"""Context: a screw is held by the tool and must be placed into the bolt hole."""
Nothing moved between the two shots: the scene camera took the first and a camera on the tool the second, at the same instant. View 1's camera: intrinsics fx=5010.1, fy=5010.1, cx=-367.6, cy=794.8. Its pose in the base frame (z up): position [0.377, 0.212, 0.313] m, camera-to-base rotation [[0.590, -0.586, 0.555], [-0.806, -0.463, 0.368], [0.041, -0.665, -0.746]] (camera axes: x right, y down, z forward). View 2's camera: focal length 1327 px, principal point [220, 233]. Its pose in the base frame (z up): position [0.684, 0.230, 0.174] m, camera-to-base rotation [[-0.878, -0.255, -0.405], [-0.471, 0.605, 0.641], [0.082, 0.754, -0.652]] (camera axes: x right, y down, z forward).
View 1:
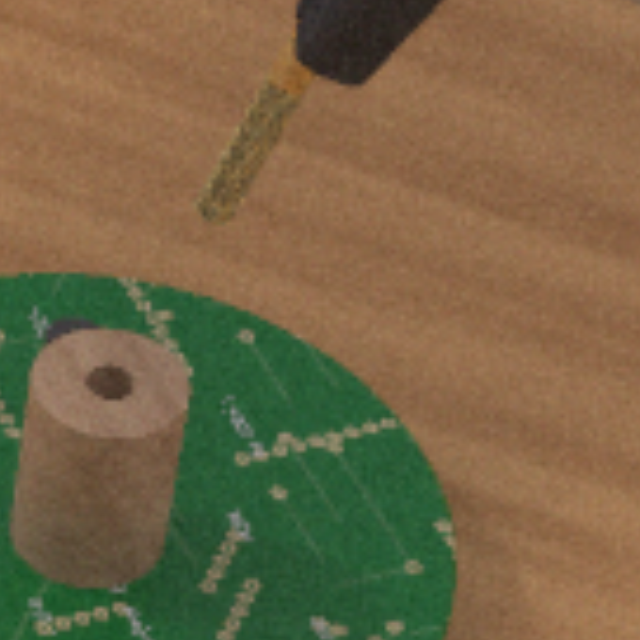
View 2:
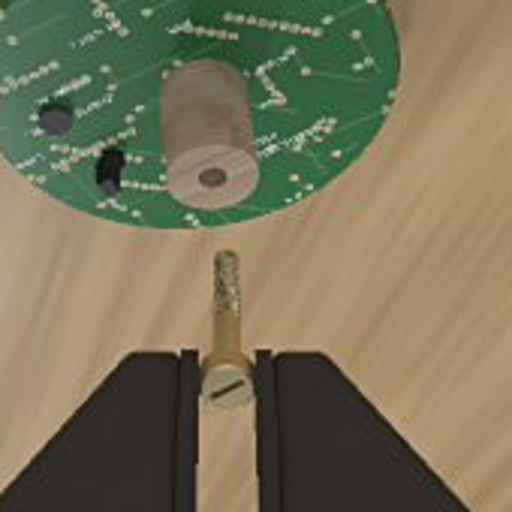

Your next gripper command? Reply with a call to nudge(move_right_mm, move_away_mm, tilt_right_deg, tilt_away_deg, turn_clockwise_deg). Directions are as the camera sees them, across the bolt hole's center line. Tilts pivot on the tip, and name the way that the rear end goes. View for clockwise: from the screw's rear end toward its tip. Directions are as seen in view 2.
nudge(-0.5, 5.2, 3, 18, 0)
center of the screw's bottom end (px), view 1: [211, 212]
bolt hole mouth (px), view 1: [110, 382]
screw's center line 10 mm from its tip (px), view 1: [272, 107]
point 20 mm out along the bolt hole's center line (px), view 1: [142, 176]
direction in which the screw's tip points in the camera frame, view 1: [-0.35, 0.65, 0.68]
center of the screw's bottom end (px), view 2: [226, 258]
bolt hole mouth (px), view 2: [212, 177]
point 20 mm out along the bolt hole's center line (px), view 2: [226, 303]
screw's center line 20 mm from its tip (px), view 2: [226, 365]
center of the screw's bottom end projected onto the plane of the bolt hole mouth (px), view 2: [213, 148]
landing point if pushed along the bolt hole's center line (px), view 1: [180, 393]
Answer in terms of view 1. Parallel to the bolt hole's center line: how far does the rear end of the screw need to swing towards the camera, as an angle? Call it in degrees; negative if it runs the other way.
5
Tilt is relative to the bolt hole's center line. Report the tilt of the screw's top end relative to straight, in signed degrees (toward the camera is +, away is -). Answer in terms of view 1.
-5°
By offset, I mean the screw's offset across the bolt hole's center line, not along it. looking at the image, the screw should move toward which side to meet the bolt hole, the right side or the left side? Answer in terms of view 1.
the left side
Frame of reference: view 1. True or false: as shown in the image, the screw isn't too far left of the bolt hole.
True
